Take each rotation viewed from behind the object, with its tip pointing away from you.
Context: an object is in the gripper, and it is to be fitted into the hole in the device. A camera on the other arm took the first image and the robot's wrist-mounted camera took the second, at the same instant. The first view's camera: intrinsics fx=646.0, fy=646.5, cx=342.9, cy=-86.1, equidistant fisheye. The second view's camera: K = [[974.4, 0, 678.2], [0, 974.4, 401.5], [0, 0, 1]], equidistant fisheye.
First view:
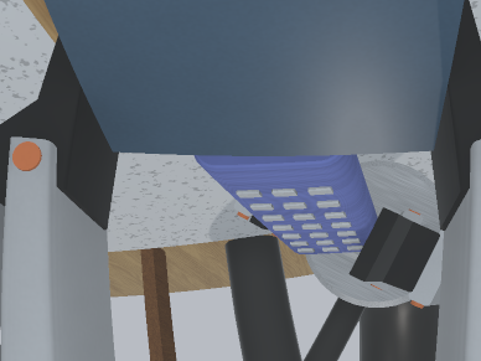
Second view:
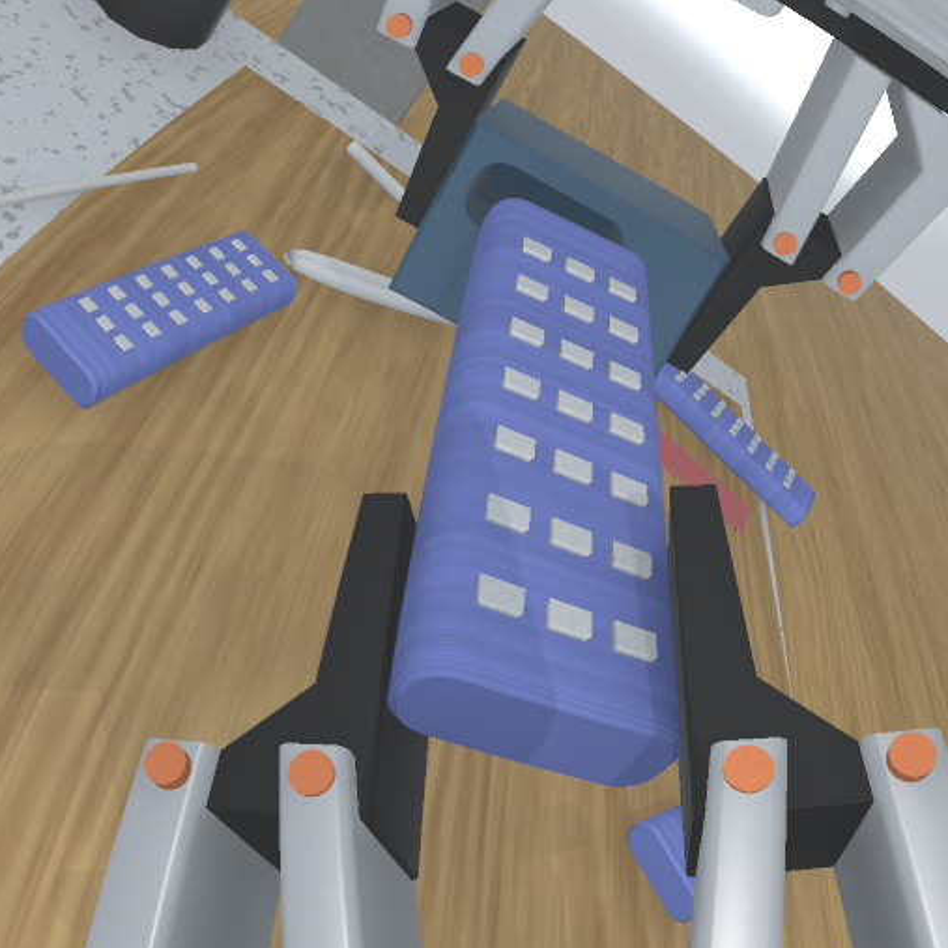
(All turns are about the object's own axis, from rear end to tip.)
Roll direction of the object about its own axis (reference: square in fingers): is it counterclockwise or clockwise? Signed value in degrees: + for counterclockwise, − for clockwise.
-31
